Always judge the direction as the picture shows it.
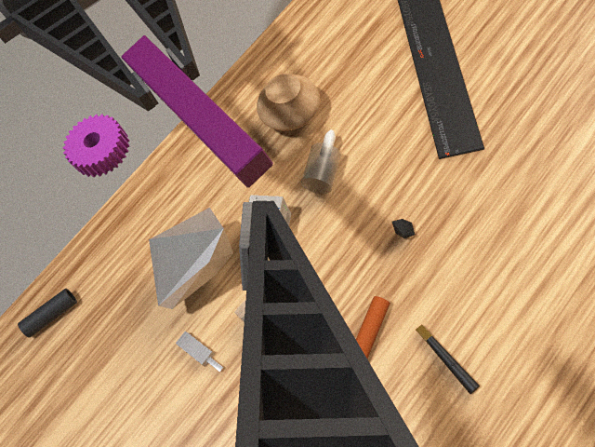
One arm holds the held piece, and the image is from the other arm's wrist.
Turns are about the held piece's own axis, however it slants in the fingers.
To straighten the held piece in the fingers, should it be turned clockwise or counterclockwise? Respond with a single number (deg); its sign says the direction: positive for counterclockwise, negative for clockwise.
-6
